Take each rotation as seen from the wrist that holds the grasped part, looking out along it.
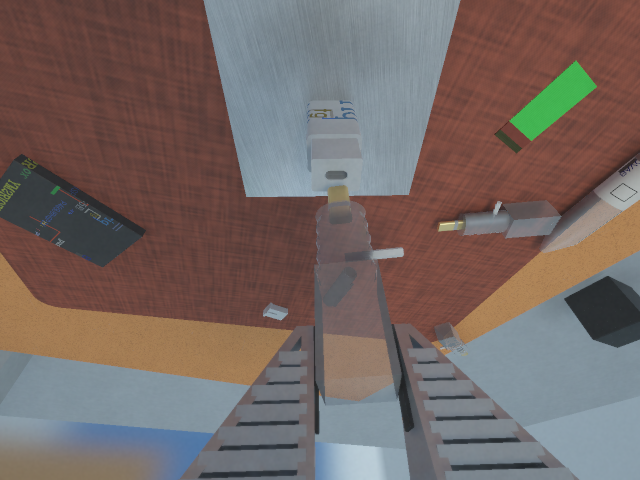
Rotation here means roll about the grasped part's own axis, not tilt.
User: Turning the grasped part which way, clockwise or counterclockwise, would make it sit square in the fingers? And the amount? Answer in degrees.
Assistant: Clockwise, 8°

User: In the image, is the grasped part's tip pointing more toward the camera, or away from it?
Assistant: Away
